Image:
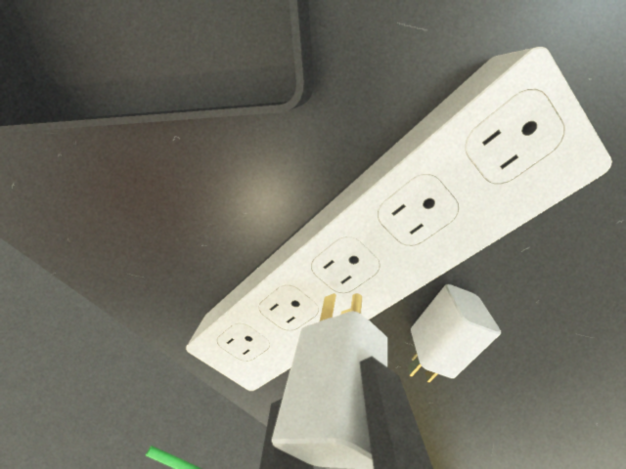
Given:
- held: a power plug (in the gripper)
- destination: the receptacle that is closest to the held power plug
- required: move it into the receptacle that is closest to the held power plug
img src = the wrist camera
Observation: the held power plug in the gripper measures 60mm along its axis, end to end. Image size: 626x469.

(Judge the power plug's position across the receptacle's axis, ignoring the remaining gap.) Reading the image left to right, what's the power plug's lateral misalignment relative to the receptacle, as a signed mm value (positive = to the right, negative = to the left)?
+0.9 mm

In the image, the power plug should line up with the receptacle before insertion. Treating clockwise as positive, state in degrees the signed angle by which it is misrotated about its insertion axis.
+5°

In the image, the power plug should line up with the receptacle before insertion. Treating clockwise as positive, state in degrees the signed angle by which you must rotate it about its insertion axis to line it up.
-5°

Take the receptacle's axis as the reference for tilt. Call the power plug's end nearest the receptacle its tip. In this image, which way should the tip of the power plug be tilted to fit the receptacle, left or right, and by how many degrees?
Left, 7 degrees

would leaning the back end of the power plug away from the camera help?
no

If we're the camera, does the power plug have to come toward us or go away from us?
toward us

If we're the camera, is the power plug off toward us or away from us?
away from us

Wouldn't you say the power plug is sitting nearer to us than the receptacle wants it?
No
